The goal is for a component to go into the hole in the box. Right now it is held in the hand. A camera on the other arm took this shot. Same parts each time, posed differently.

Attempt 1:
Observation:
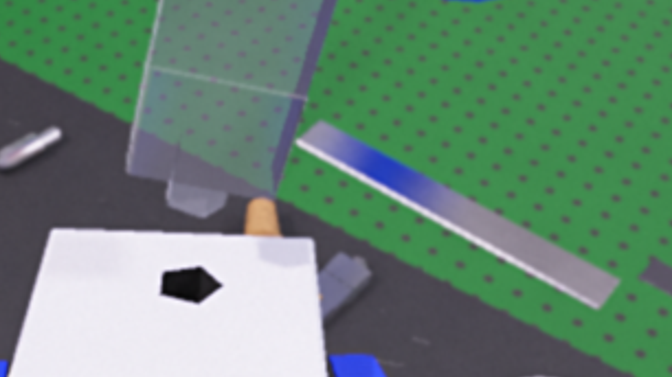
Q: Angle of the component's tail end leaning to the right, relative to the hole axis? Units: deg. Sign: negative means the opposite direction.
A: 11
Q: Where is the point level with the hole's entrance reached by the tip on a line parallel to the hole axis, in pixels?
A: [191, 268]
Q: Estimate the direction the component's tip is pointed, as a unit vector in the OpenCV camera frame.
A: [-0.19, 0.77, 0.61]
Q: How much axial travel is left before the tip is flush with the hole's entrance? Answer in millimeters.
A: 11 mm

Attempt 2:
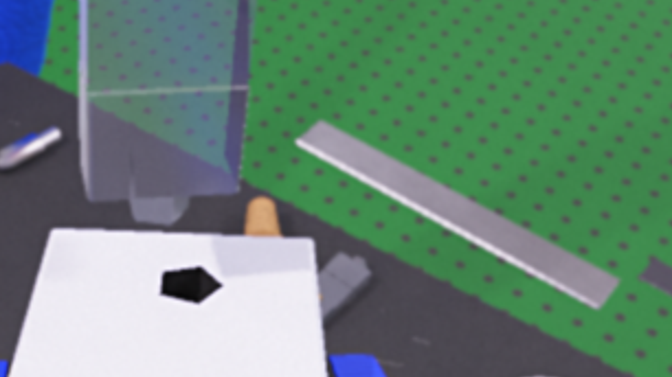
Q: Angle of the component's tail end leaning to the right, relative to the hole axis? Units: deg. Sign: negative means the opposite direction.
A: 2
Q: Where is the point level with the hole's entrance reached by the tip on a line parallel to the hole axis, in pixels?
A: [157, 274]
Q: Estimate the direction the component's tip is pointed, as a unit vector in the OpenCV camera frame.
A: [-0.03, 0.78, 0.63]
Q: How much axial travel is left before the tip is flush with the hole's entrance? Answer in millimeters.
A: 11 mm

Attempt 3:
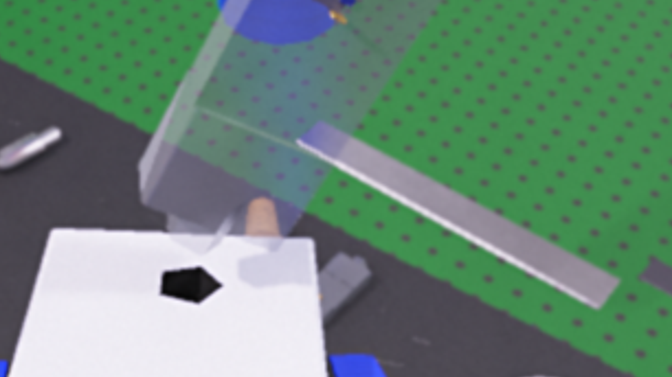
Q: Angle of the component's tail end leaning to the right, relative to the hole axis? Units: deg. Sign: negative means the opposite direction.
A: 25
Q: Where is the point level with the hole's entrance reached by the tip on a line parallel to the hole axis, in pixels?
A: [189, 282]
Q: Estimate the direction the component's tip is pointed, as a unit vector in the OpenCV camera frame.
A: [-0.42, 0.71, 0.56]
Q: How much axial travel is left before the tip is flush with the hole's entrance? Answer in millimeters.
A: 8 mm

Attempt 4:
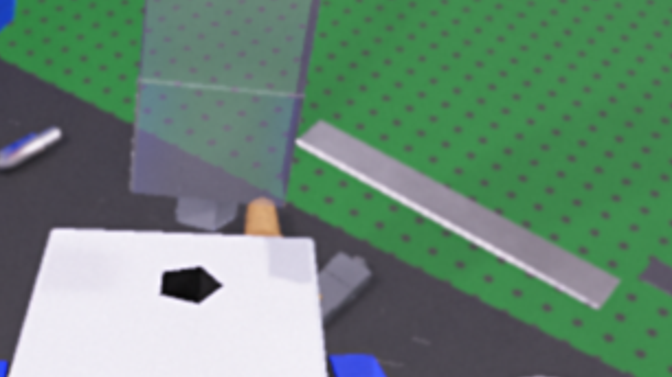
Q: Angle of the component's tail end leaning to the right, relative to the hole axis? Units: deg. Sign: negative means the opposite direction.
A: 5
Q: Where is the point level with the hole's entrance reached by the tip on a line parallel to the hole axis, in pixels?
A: [200, 284]
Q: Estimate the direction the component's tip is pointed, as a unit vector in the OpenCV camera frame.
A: [-0.07, 0.81, 0.58]
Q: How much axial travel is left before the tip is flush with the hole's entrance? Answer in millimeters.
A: 11 mm

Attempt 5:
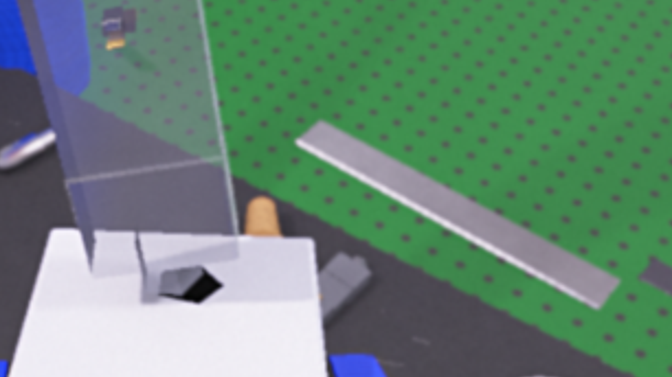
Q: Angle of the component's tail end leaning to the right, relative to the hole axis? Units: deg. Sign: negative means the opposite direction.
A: -10
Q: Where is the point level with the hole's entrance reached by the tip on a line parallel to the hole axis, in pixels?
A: [171, 292]
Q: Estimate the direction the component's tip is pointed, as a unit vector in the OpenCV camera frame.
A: [0.19, 0.79, 0.58]
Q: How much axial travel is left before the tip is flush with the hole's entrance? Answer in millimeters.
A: 2 mm

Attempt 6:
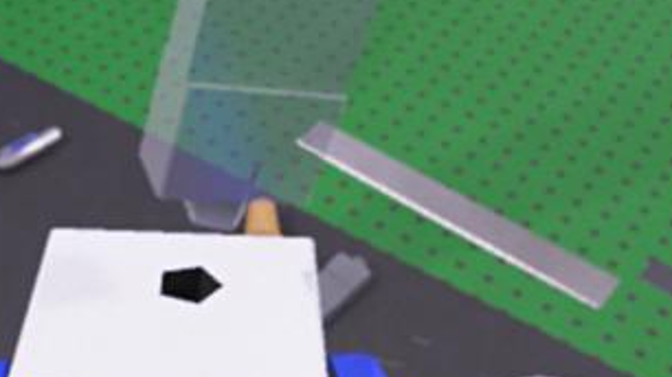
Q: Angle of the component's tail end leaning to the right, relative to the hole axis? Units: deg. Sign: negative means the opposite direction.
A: 12
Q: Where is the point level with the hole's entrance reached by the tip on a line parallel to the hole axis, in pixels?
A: [209, 303]
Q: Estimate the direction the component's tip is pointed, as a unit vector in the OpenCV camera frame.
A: [-0.20, 0.76, 0.62]
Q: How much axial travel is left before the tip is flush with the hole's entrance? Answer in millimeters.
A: 14 mm

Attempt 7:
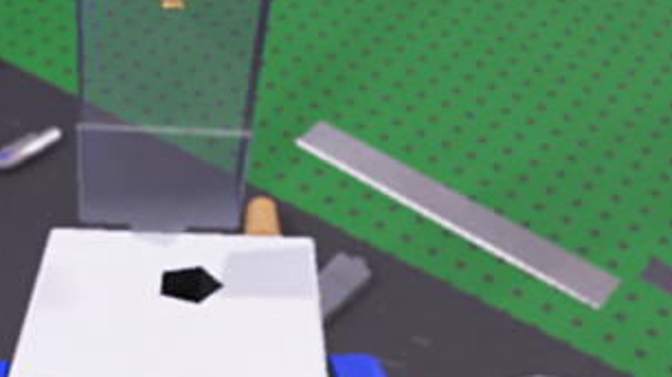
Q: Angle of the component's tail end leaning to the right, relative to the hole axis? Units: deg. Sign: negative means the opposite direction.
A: 3
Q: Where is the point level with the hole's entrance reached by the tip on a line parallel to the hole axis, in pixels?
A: [157, 295]
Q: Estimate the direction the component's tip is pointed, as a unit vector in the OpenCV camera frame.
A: [-0.03, 0.65, 0.76]
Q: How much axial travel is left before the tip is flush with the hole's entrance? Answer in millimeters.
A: 11 mm

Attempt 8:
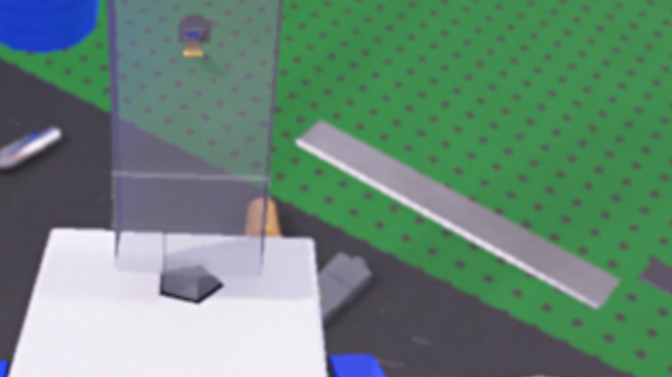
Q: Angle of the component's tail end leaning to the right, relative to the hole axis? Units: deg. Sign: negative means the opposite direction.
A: 0
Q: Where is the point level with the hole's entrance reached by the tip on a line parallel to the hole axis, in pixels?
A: [189, 284]
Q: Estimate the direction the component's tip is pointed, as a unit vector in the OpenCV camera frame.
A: [0.01, 0.79, 0.61]
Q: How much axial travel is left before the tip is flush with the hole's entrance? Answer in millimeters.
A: 0 mm
